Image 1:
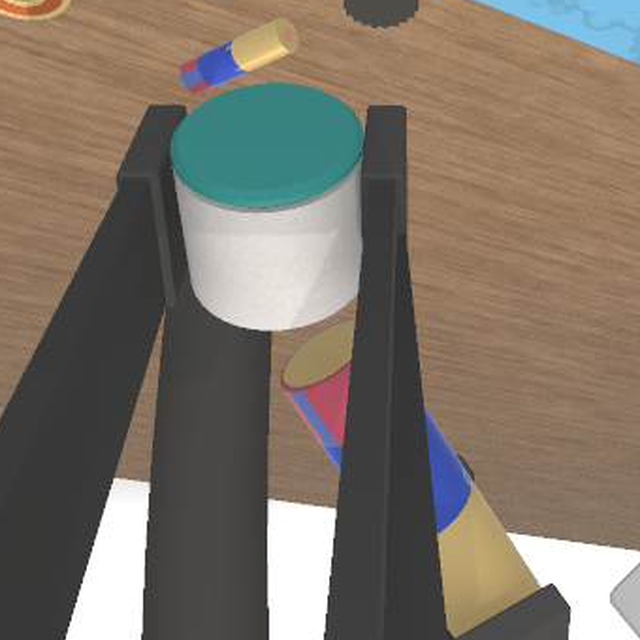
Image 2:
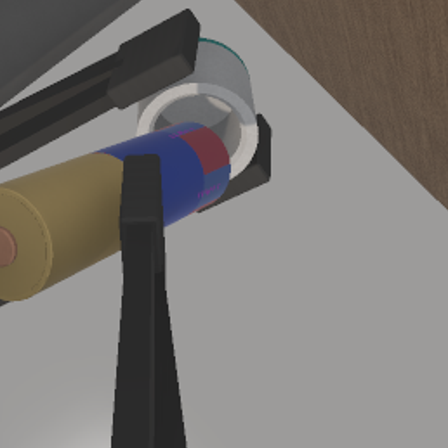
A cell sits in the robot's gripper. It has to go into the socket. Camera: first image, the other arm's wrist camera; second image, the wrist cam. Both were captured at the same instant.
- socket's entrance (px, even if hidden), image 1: (280, 264)
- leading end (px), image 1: (324, 352)
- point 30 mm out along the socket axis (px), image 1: (292, 392)
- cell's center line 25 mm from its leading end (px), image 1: (397, 461)
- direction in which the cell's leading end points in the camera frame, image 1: [-0.49, -0.83, -0.27]
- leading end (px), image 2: (191, 164)
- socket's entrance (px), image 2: (197, 137)
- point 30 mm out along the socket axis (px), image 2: (201, 209)
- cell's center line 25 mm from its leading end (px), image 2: (131, 189)
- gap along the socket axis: 21.7 mm
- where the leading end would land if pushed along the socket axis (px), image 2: (189, 115)
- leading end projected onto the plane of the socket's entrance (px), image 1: (317, 258)
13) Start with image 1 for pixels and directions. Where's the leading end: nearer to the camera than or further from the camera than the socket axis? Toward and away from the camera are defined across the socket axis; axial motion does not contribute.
further
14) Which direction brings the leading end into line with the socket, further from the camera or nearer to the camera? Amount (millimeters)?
0.6 mm nearer
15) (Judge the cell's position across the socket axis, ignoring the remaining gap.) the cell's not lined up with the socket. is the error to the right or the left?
to the right
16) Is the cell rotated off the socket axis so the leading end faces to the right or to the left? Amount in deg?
26 degrees left
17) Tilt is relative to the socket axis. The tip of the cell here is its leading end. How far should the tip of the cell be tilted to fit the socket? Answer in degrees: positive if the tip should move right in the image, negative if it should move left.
+26°
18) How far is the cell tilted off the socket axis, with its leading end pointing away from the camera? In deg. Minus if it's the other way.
21
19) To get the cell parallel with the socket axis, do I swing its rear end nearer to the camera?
no
